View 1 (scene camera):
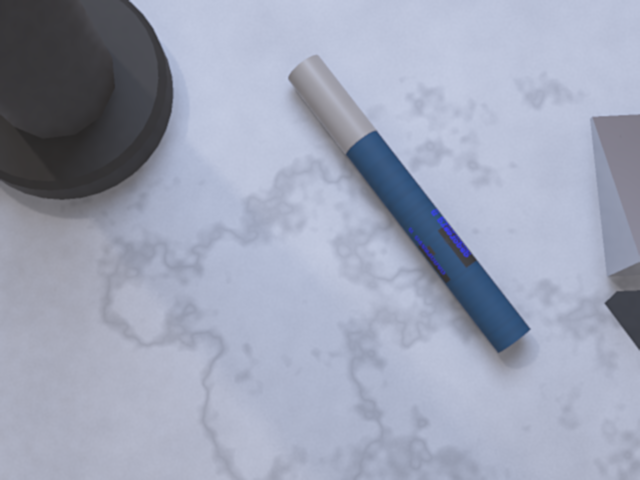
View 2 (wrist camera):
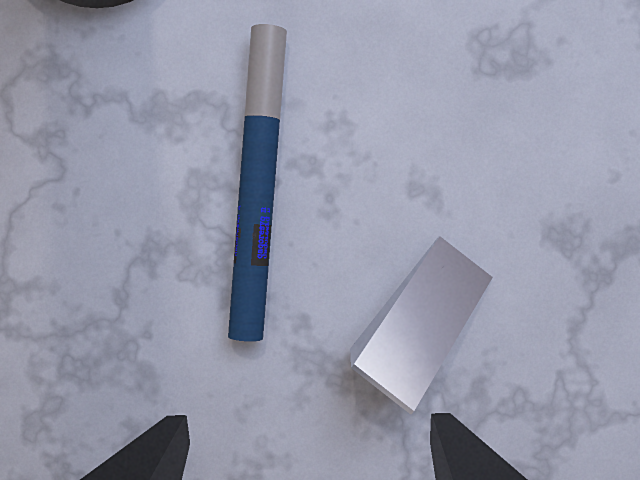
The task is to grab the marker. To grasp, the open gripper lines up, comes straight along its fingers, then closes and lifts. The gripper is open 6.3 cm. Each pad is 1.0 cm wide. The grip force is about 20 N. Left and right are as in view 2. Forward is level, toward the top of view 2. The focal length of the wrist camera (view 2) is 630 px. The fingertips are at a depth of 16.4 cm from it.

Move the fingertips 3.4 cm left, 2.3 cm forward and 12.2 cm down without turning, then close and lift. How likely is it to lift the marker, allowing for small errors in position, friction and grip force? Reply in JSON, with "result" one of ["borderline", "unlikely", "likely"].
{"result": "likely"}

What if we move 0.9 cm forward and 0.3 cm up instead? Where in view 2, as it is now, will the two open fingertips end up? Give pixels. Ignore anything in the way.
(185, 398) and (432, 396)

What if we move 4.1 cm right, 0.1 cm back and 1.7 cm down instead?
(343, 413) and (566, 411)
